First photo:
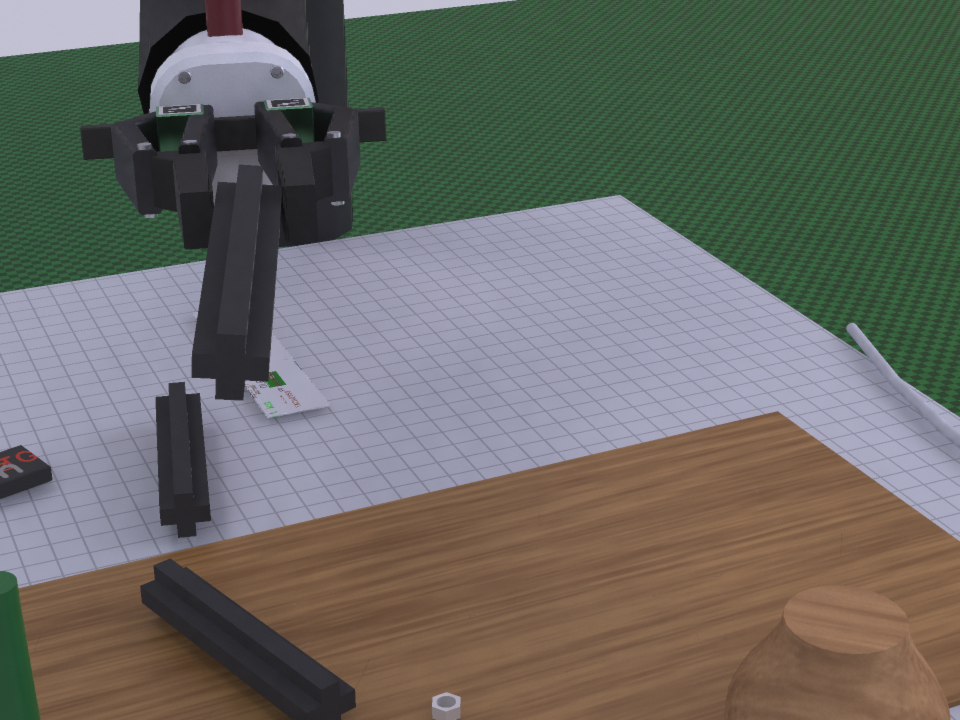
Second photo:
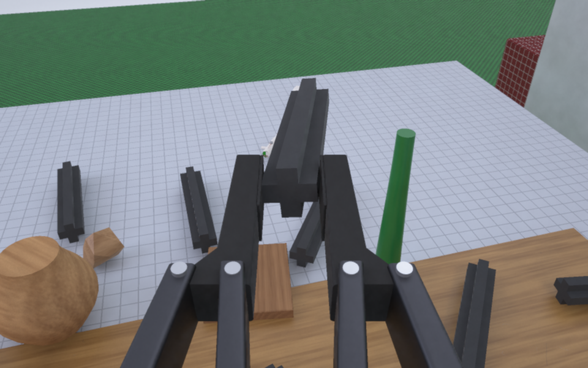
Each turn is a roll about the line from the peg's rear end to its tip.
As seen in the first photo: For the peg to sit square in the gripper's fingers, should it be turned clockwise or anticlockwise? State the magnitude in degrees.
anticlockwise, 5.4°
